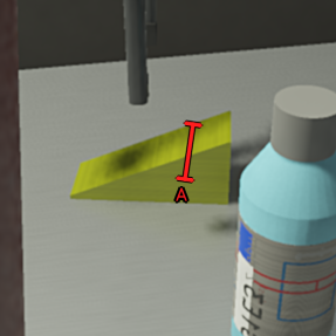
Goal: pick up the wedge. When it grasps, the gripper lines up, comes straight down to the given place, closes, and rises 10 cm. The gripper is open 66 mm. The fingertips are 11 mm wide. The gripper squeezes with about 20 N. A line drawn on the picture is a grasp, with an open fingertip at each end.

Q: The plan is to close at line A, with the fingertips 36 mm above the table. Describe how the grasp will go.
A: It's held firmly, and lifts cleanly.
